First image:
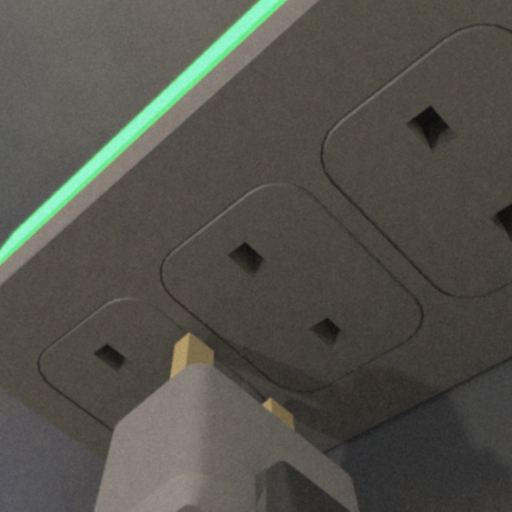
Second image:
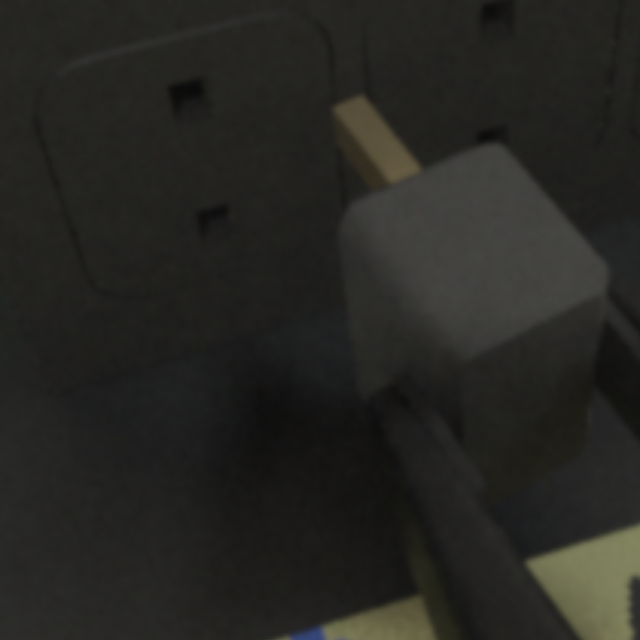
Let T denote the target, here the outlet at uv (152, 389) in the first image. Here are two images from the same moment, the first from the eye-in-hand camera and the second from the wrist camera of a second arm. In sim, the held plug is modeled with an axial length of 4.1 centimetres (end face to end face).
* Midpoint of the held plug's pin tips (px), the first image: (235, 379)
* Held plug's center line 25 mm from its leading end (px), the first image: (236, 492)
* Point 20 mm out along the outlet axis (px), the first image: (126, 479)
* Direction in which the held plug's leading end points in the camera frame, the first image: [-0.01, -0.35, 0.94]
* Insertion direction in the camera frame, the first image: [0.10, -0.46, 0.88]
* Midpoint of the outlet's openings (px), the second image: (204, 166)
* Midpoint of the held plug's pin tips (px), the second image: (354, 178)
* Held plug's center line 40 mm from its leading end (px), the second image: (524, 406)
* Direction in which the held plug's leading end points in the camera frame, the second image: [-0.52, -0.66, 0.55]
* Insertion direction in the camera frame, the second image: [-0.37, -0.72, 0.59]
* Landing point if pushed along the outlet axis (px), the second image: (348, 164)
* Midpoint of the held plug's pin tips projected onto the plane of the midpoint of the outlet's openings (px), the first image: (236, 369)
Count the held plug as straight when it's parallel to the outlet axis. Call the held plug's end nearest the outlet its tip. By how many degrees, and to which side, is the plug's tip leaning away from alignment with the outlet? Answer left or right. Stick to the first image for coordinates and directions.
4.9 degrees, left
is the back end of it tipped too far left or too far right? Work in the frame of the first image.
right
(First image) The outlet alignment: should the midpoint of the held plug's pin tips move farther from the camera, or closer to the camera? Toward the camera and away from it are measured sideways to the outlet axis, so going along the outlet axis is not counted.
Farther
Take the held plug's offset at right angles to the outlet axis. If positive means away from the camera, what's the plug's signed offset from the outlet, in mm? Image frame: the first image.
-10.7 mm
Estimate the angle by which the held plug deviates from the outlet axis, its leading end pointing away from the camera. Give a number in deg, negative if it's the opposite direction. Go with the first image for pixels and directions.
8.0
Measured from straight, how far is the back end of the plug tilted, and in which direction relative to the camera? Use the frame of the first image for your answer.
8.0°, toward the camera
